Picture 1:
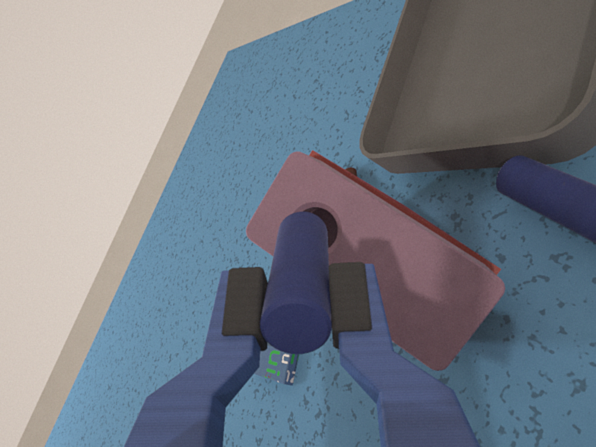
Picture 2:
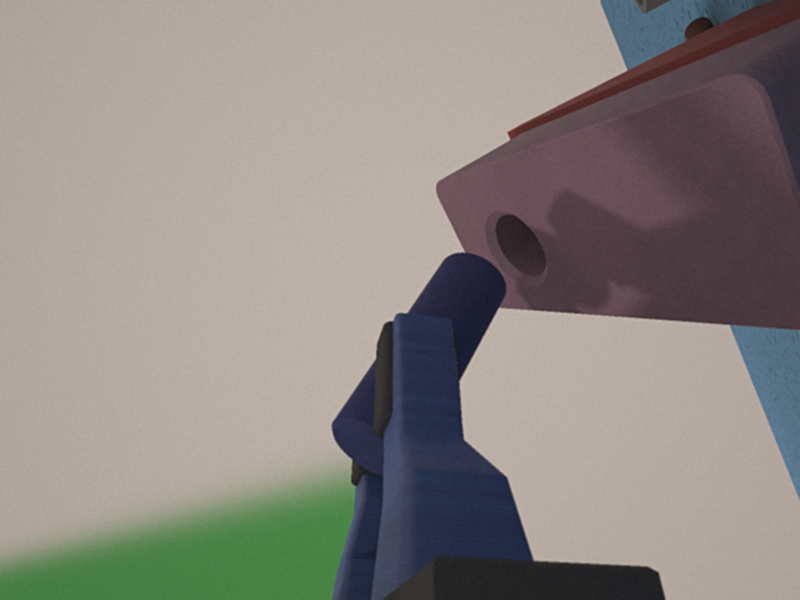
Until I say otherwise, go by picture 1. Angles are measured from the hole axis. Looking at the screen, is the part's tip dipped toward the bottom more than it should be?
No
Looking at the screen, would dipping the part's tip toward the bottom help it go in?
Yes
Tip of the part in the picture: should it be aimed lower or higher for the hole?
lower
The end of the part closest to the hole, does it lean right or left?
It leans left.
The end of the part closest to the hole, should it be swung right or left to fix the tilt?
It should be swung right.
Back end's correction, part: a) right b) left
b
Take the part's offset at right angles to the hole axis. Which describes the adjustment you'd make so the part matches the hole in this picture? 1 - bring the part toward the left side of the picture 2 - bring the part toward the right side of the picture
2
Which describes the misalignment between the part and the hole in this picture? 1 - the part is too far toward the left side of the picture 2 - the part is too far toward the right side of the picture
1
